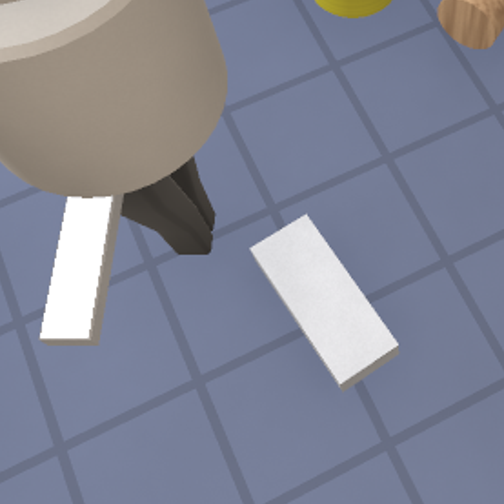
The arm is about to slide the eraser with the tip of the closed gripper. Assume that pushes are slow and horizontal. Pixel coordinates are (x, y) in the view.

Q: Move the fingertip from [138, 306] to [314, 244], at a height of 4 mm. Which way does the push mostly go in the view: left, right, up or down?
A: right

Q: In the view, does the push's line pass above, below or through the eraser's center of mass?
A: Above it

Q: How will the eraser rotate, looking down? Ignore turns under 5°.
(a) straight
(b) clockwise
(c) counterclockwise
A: b
